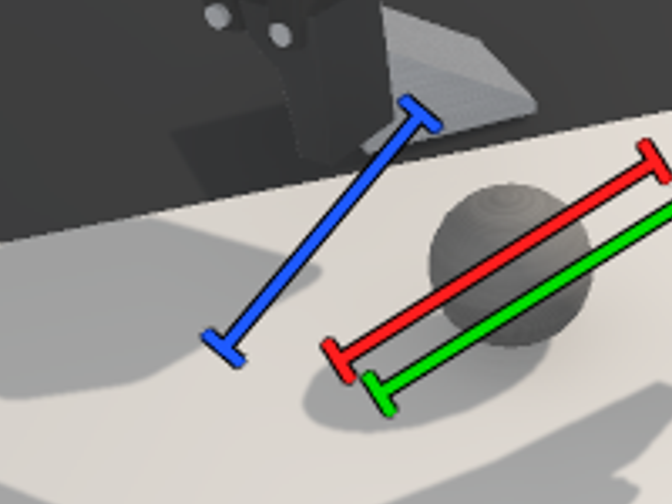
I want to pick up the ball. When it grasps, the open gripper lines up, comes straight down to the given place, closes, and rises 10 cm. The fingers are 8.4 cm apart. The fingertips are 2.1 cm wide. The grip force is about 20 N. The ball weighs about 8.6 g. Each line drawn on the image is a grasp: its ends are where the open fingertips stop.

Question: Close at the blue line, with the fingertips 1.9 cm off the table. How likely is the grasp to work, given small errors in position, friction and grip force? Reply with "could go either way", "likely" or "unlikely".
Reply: unlikely
